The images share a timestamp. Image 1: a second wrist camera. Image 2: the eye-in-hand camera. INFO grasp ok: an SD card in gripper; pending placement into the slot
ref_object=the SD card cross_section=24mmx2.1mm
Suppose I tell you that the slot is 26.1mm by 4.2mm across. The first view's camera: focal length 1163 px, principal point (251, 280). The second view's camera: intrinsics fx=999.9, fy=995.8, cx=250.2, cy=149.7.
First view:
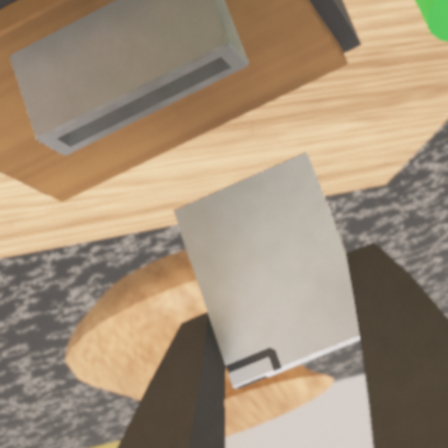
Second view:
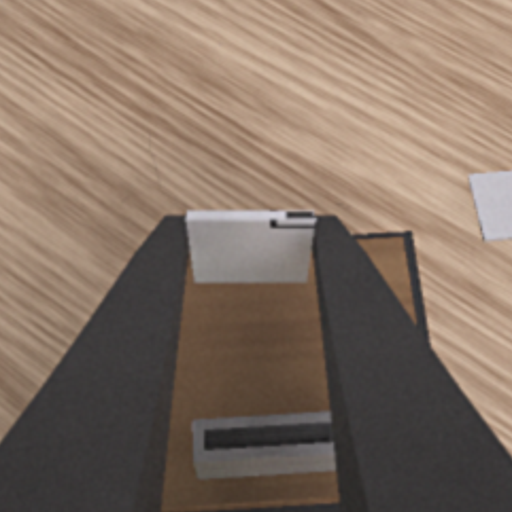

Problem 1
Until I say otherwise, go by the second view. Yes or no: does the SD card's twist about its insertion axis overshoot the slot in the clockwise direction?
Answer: Yes
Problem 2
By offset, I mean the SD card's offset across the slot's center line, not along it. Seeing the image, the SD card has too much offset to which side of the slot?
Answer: The left
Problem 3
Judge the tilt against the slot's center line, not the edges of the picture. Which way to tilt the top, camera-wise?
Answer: Away from the camera.
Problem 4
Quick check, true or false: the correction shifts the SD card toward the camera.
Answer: True
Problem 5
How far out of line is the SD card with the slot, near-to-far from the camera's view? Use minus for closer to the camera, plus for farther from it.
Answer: +33 mm
